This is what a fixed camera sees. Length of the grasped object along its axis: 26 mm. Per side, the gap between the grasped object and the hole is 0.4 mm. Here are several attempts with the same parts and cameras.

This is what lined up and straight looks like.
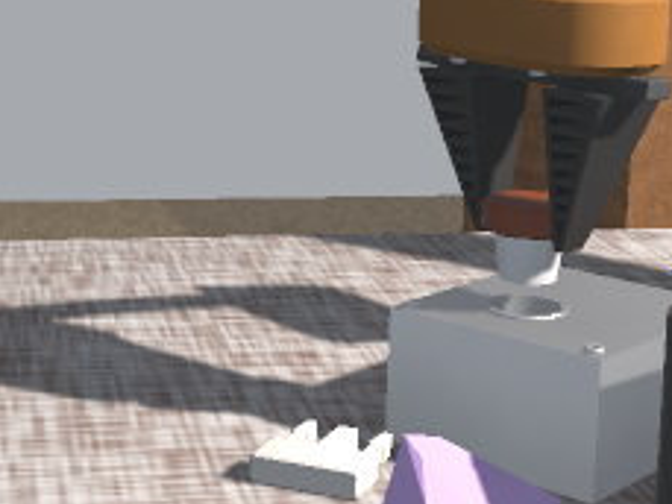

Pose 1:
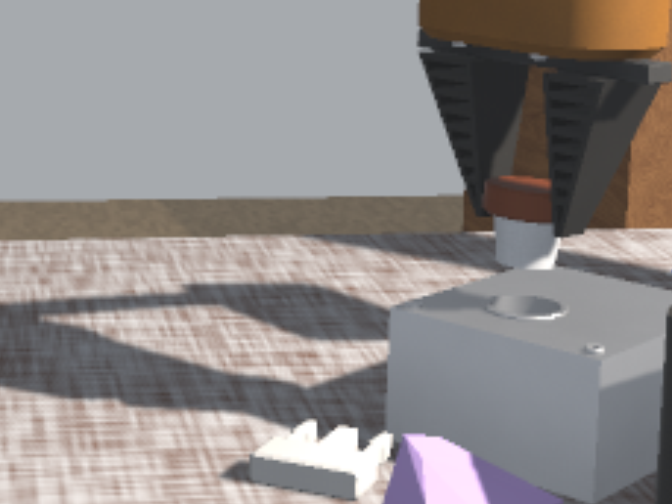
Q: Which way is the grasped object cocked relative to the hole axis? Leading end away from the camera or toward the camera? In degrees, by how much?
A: toward, 2°
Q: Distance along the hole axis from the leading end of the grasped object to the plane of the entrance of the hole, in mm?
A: 14.1 mm

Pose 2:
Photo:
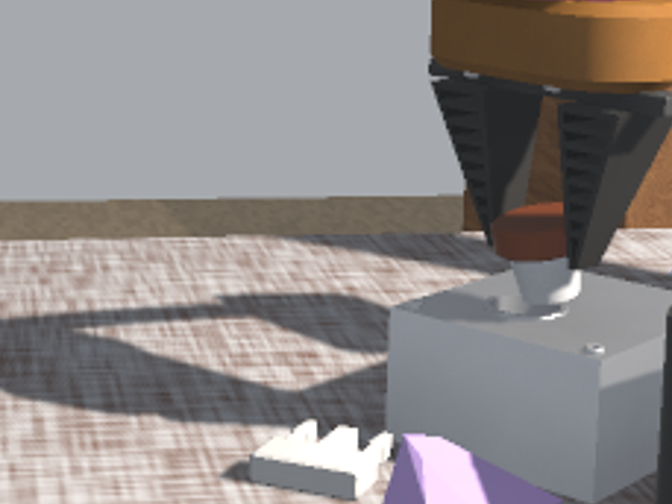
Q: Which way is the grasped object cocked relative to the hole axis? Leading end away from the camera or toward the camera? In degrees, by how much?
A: away, 5°
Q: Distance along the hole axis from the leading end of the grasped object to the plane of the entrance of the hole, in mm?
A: 6.2 mm

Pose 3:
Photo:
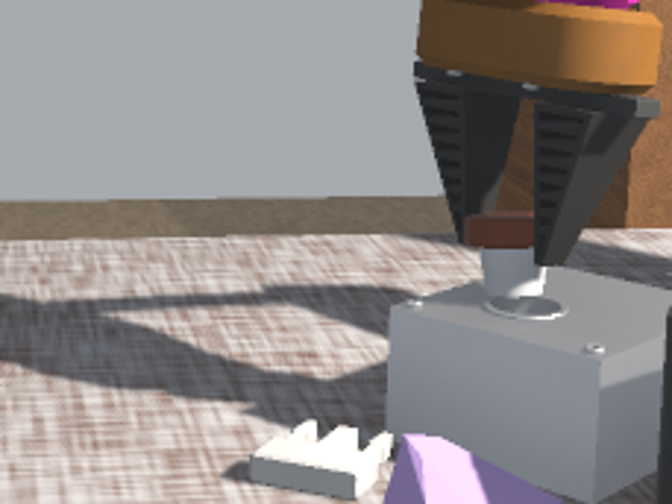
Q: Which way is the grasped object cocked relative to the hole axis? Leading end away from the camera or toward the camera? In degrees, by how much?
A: toward, 8°
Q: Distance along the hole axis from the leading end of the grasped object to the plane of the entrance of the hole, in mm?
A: 1.6 mm

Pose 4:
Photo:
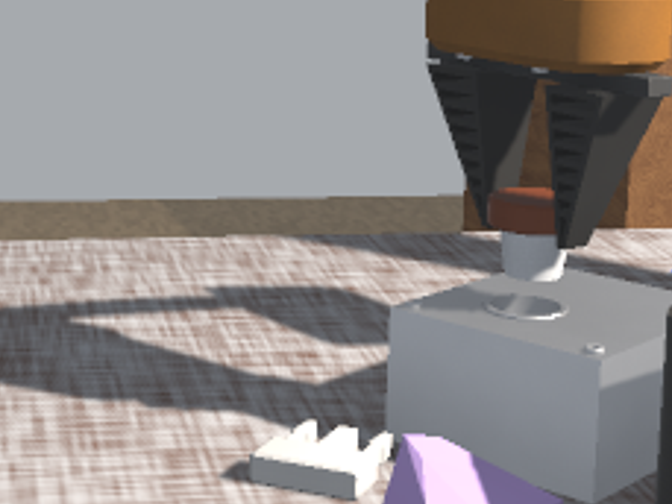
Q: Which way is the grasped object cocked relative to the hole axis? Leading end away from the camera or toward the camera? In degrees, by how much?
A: 0°
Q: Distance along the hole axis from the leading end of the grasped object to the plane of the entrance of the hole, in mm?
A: 9.9 mm

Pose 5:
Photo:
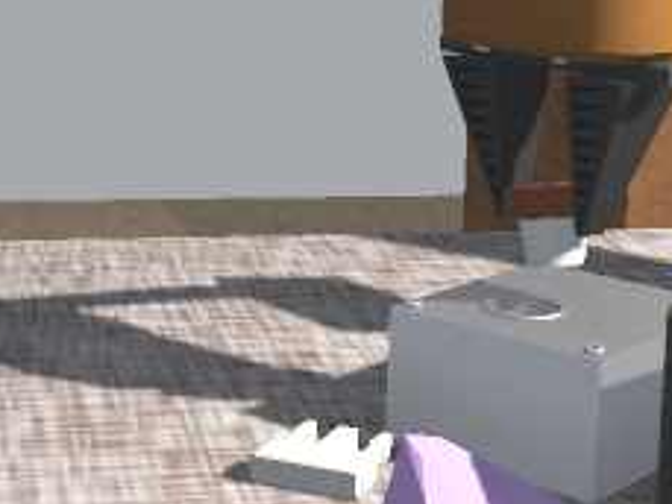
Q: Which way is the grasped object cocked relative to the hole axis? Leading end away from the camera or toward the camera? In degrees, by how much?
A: toward, 7°
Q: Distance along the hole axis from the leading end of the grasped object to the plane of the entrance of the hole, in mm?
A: 12.0 mm

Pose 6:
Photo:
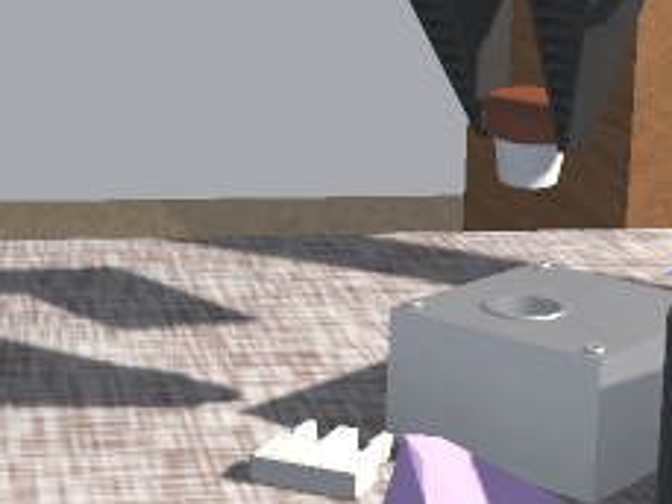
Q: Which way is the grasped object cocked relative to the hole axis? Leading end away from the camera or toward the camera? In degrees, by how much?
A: away, 9°
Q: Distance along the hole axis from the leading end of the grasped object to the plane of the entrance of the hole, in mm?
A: 43.2 mm

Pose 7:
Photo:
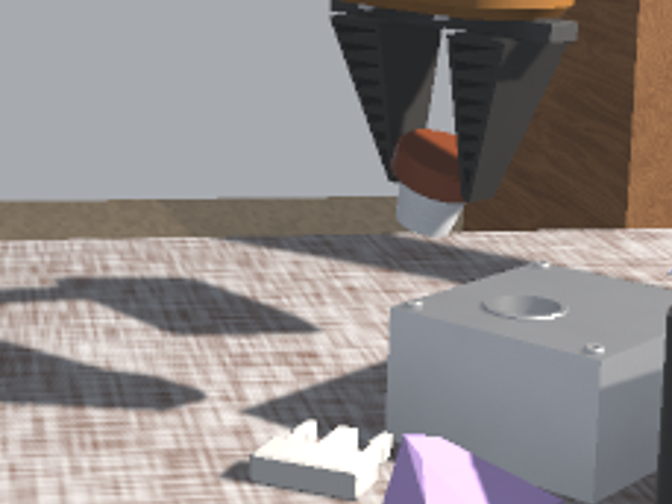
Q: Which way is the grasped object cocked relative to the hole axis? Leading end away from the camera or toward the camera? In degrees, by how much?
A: away, 16°
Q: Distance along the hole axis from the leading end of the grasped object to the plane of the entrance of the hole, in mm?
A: 26.6 mm
